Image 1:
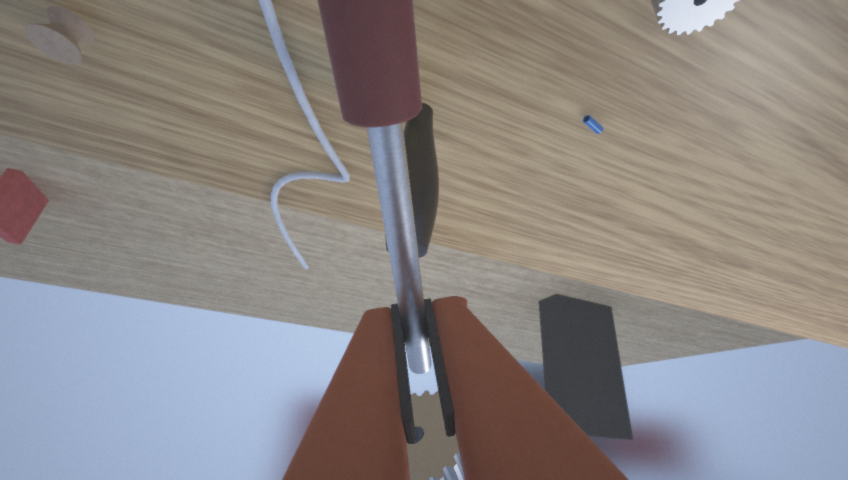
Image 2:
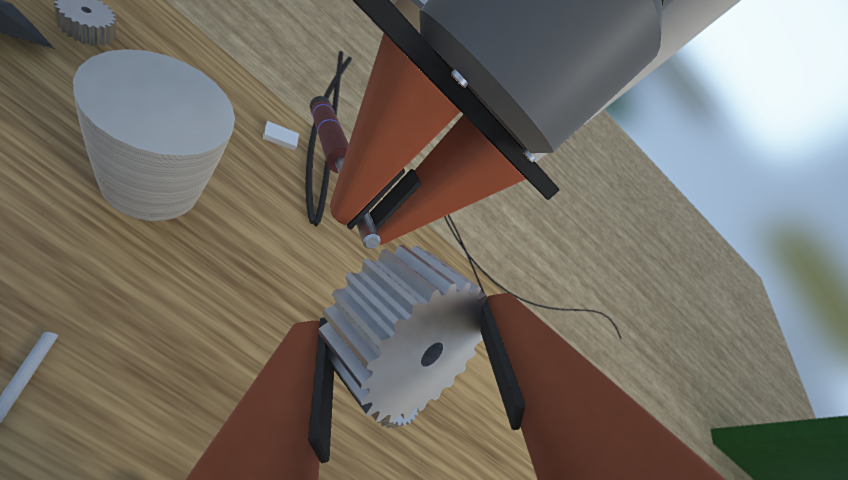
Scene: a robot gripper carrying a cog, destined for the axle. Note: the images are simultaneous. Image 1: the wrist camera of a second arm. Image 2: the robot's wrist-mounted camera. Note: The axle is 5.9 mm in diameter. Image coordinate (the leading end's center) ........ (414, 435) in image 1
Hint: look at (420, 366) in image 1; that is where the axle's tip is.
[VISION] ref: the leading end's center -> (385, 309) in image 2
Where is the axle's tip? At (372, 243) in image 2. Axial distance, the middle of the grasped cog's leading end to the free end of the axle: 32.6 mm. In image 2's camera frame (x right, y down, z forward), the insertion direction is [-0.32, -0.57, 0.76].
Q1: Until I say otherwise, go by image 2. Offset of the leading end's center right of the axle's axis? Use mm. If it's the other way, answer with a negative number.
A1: -2.8
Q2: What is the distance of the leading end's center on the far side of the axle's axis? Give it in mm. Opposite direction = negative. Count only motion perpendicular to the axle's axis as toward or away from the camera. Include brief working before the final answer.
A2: Image 2: leading end at (385, 309), axle at (372, 243)
Image 1: leading end at (414, 435), axle at (420, 366)
Let g be the gap along the axis, d the offset away from image 2's camera, and s the offset to the right in image 2
s ≈ -2.8 mm
In image 2 it looks 16.7 mm out along the axis: 0.61 g + 0.79 d + 0.01 s = 16.7
In image 1 it looks 19.5 mm out along the axis: 0.6 g - 0.46 d + 0.66 s = 19.5
Solving: g = 32.5 mm, d = -4.0 mm
So: -4.0
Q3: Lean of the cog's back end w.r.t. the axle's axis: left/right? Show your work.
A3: Leading end at (385, 309)
10 mm back along its center line: (410, 333)
If it were straight, that would be at (396, 340)
The difference has a component of 15.3 px right
At about 4.38 px/mm, that's 15.3 / 4.38 = 3.5 mm
Its back end leans asin(3.5 / 10) = 20° that way, so its leading end points left
So: Right
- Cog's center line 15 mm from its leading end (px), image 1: (430, 468)
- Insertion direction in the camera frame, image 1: [-0.09, -0.81, -0.58]
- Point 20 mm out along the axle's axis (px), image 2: (387, 283)
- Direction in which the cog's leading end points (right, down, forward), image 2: [-0.63, -0.43, 0.65]
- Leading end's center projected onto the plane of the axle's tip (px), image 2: (360, 236)
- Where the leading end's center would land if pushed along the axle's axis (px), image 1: (401, 369)
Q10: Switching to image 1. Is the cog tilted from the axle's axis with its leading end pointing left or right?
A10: Left
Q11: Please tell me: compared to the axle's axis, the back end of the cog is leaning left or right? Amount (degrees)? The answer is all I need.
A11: Right, 12 degrees
